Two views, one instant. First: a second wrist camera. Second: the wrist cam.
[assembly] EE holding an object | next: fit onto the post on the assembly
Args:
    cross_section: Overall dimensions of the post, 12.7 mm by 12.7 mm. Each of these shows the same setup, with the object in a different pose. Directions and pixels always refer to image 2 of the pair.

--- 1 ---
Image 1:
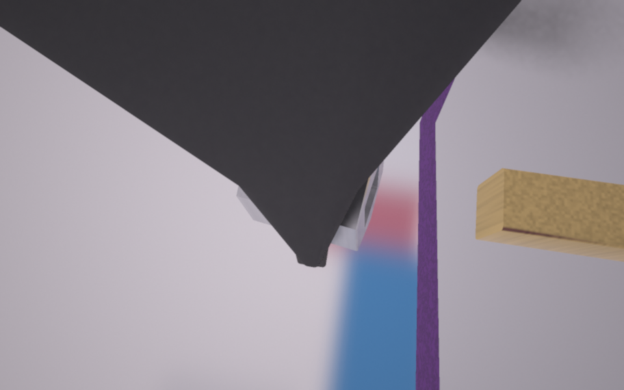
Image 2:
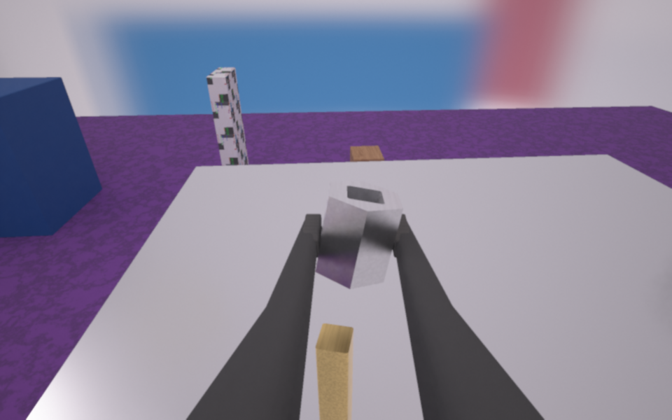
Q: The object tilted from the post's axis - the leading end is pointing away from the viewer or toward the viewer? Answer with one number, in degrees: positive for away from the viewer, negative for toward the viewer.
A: -6.6
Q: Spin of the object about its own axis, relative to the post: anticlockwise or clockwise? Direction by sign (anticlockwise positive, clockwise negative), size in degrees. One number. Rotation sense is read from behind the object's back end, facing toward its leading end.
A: +10.2
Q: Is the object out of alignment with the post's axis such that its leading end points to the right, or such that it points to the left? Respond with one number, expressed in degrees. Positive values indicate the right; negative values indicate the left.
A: -10.3
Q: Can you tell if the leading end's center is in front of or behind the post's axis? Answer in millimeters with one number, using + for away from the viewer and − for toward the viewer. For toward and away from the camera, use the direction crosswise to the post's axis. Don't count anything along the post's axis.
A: +14.2

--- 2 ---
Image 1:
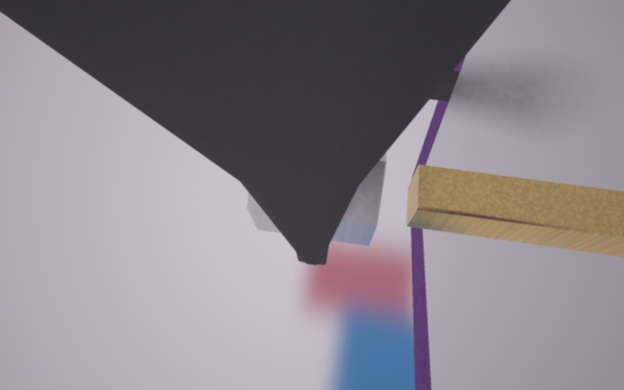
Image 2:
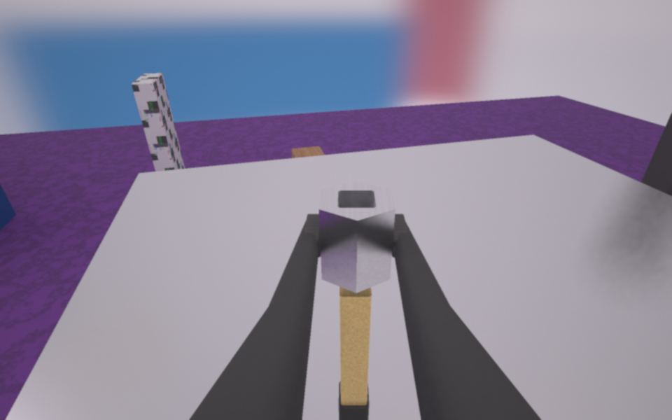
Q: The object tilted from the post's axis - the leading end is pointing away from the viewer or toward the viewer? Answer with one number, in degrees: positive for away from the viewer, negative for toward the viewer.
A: 0.0
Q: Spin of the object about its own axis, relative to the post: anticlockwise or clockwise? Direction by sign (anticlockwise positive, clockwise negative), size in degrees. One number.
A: 0.0
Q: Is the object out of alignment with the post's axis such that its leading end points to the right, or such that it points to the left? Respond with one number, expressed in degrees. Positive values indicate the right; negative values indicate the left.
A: 0.0
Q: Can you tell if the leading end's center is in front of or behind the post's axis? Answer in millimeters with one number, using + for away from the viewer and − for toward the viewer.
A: 0.0

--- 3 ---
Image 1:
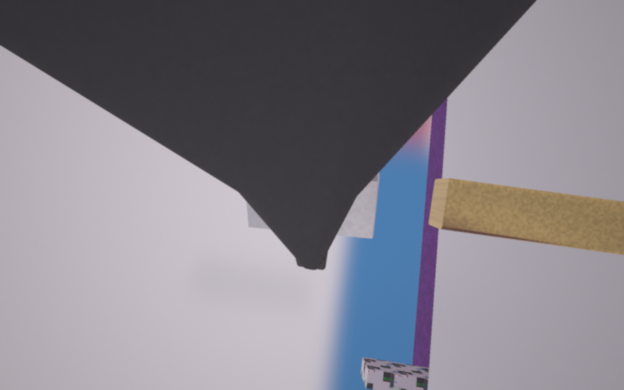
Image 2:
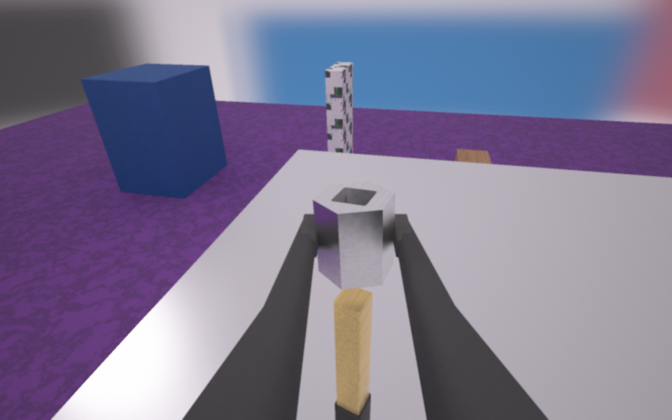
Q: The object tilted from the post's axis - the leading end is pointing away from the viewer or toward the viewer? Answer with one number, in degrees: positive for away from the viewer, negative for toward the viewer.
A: -4.1
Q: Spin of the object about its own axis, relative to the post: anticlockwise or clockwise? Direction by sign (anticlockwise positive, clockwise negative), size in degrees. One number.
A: +5.3
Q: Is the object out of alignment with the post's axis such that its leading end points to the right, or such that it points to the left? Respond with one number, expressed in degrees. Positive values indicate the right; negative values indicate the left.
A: +1.8
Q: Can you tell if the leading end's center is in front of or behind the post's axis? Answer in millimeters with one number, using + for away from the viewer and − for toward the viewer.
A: -0.9

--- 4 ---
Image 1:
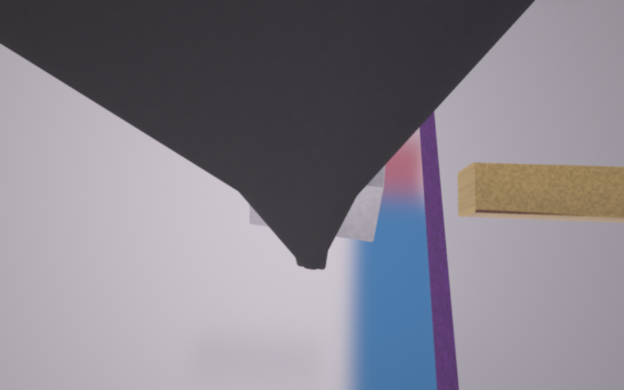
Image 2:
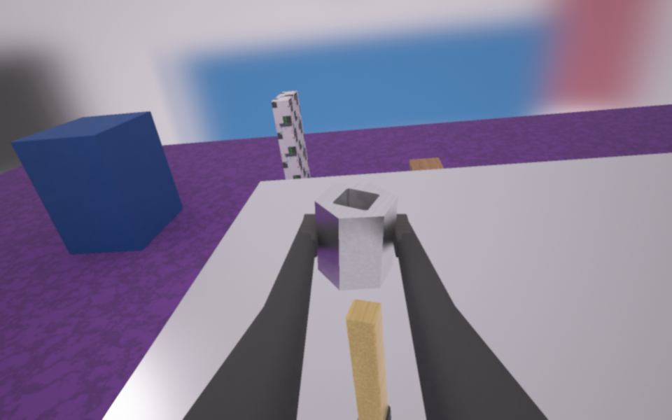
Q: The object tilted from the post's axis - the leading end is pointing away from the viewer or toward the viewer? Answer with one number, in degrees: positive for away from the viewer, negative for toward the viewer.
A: +2.5
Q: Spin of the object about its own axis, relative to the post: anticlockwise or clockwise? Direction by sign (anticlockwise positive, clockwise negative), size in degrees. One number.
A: -6.2
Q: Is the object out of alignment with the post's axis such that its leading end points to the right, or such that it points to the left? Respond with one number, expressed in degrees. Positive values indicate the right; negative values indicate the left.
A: -5.4
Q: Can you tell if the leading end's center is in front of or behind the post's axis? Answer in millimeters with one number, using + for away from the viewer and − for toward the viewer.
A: -0.8
